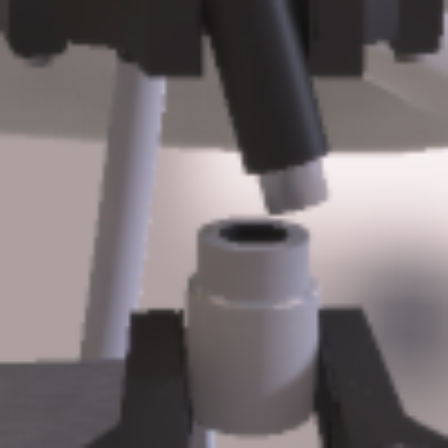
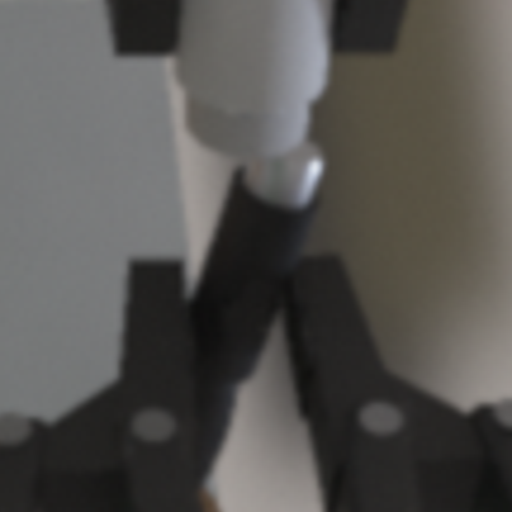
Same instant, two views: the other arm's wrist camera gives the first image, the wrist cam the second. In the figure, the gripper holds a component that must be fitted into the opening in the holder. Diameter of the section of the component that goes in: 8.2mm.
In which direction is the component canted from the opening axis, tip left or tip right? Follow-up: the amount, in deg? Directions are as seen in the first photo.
Right, 15.7°
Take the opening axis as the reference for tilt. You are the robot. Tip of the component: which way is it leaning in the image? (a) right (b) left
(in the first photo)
a
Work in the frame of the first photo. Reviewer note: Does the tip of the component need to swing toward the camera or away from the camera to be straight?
The tip needs to swing 6.4° away from the camera.
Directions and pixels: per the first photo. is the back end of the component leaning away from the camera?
yes
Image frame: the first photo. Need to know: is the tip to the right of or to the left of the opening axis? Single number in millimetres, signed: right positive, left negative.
5.4
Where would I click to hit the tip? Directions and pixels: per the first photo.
x=298, y=205
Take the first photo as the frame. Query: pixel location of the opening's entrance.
x=254, y=233
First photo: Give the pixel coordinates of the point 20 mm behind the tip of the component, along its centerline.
x=257, y=49
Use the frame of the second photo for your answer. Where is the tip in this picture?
x=290, y=147
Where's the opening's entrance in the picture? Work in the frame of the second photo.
x=245, y=122
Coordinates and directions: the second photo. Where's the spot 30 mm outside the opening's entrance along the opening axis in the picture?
x=230, y=316
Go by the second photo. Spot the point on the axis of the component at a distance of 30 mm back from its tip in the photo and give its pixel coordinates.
x=216, y=353
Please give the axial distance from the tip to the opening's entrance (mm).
3.5 mm
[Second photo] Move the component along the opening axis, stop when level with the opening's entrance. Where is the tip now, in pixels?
x=292, y=122
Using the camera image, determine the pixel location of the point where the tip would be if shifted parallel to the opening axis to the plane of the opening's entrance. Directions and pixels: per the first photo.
x=297, y=232
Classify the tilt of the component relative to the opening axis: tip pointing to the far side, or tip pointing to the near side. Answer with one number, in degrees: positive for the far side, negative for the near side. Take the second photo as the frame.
11.2
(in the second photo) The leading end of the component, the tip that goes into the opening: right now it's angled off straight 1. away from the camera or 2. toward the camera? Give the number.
1
